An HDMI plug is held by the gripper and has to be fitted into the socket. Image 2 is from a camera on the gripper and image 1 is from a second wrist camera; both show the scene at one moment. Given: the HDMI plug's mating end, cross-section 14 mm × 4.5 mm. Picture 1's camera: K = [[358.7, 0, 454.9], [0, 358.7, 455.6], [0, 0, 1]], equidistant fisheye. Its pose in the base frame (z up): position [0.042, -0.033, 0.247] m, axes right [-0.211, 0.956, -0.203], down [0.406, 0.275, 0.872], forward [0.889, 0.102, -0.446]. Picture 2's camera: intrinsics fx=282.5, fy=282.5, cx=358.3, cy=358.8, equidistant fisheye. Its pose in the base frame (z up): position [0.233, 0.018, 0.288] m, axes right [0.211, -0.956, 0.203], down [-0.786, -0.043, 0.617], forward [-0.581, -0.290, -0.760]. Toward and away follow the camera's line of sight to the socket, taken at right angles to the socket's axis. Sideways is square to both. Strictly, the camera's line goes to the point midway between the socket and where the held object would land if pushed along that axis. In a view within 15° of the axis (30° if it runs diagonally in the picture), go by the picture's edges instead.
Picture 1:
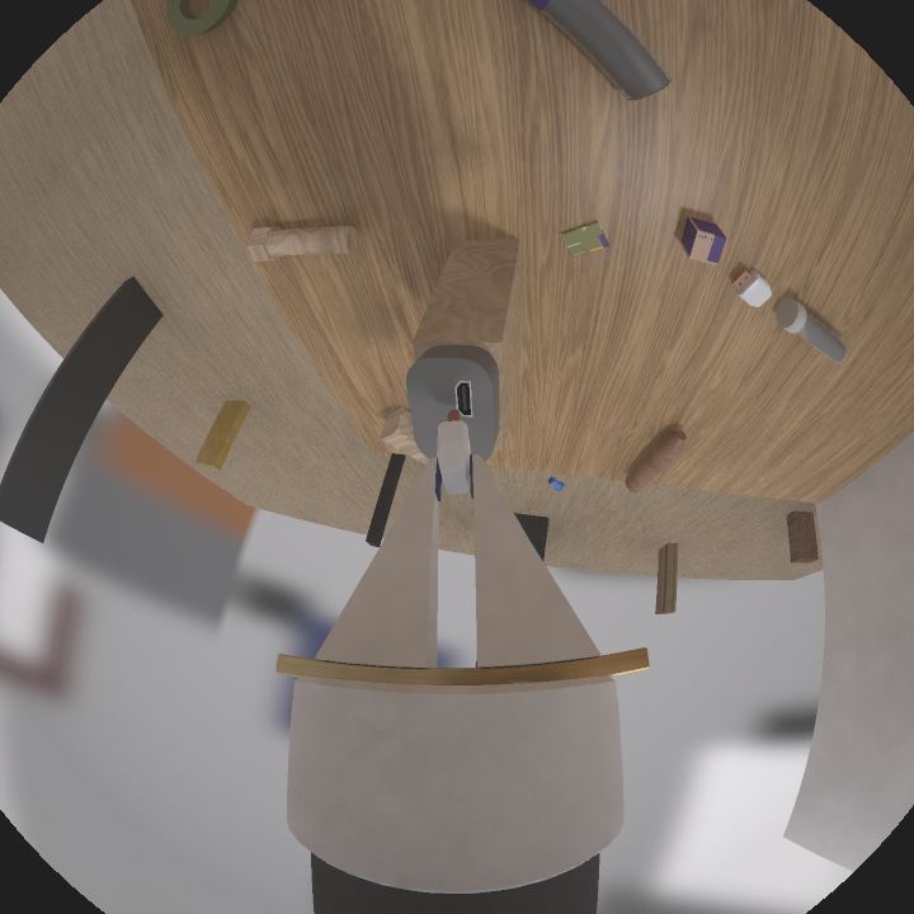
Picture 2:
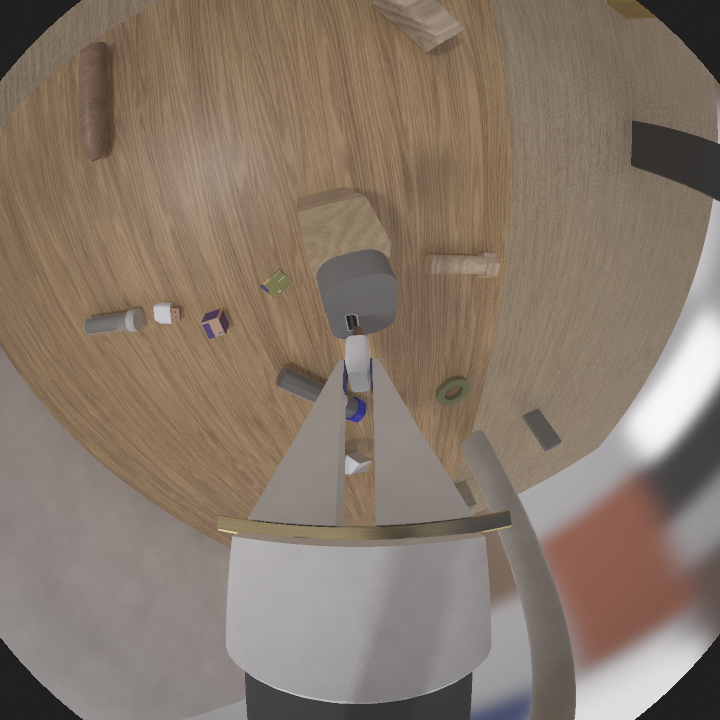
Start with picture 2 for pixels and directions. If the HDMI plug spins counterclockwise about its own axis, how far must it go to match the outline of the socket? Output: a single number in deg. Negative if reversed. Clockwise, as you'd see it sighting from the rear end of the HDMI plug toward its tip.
-1
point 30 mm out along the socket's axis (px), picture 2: (367, 373)

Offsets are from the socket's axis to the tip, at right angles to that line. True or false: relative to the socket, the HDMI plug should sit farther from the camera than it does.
True

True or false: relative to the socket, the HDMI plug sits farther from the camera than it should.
False

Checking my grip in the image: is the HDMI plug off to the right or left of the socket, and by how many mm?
Right, 1 mm
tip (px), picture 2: (359, 335)
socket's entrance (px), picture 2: (352, 322)
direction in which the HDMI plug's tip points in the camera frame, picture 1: [0.00, -0.78, 0.63]

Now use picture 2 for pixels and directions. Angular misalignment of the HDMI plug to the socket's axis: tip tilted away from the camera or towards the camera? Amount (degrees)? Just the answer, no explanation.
away, 17 degrees

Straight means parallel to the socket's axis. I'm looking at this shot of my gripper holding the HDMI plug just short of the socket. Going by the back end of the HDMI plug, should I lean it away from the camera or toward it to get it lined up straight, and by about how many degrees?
Away from the camera, 17°
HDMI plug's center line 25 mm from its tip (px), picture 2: (359, 376)
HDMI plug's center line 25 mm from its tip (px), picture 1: (455, 474)
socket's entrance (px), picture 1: (463, 399)

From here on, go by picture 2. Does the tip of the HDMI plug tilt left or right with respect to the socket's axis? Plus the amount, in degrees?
right, 12 degrees

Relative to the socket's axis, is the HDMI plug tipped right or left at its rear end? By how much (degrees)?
left, 12 degrees
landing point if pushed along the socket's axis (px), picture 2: (353, 317)
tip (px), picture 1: (455, 422)
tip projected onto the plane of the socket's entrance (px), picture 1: (462, 408)
